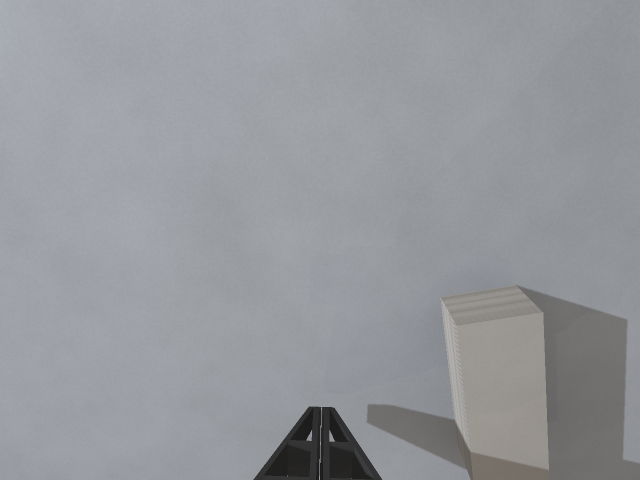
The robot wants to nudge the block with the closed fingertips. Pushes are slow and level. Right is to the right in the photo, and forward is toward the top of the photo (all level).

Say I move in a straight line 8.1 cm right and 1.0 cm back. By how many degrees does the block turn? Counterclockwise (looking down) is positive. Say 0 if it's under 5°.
46

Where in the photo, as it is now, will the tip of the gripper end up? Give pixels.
(546, 442)

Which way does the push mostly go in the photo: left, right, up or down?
right

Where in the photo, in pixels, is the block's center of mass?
(494, 388)

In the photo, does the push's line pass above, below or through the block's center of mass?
Below it

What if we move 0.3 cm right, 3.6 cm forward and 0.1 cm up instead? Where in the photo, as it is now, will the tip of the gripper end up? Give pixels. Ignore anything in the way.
(331, 328)

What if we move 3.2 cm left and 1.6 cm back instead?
(235, 450)

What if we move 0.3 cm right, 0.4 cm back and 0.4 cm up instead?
(328, 435)
